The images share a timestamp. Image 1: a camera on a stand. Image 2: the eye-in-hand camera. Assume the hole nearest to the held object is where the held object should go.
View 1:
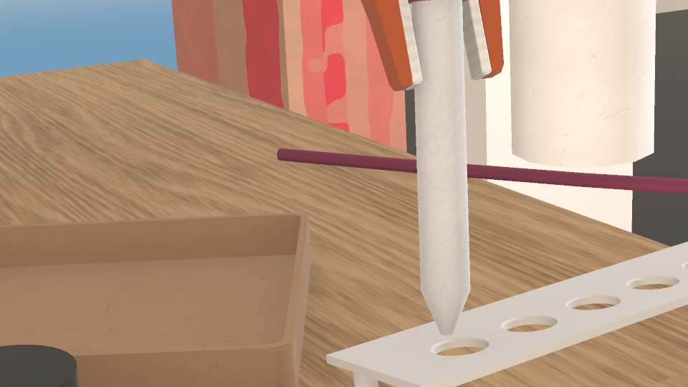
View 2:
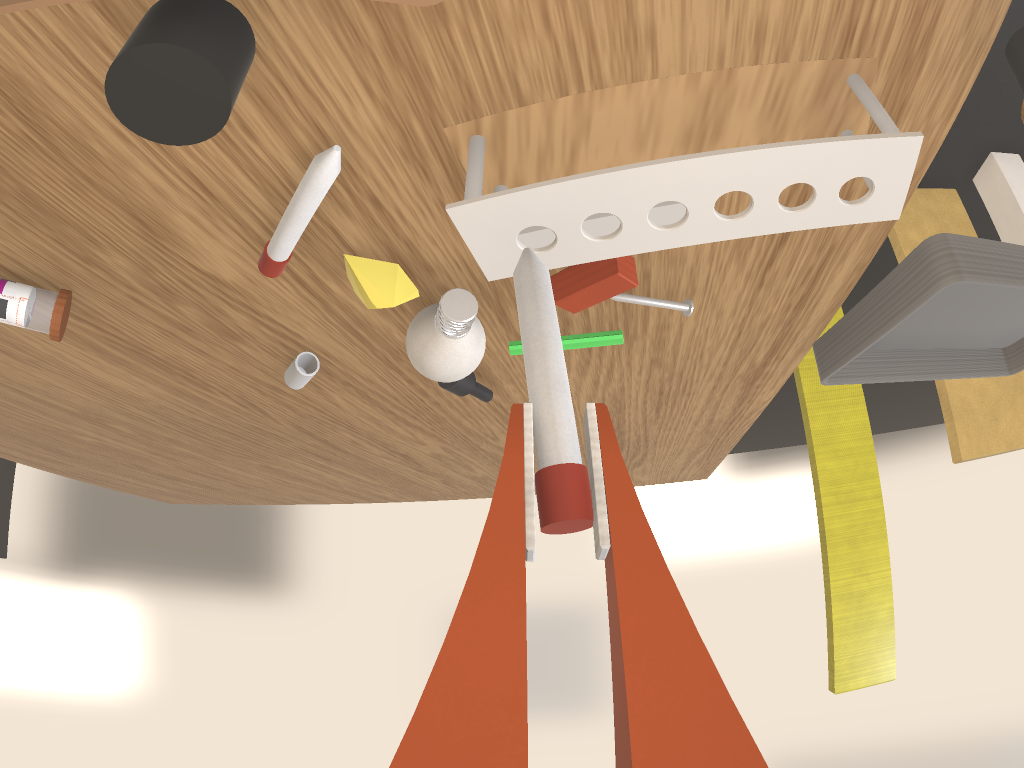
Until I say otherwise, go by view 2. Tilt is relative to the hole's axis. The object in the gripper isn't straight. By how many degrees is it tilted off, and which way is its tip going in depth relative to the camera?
2°, tip away from the camera
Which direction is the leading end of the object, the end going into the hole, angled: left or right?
left
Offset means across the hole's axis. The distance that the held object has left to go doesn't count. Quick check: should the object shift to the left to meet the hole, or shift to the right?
It should shift to the right.
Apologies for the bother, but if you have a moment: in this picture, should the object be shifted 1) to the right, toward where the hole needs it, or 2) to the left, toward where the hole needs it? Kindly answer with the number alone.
1
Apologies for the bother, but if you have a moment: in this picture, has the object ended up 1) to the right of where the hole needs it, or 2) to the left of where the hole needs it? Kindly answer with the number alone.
2
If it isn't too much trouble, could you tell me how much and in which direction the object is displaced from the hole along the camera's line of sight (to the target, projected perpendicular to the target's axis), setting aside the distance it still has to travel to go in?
1 mm away from the camera
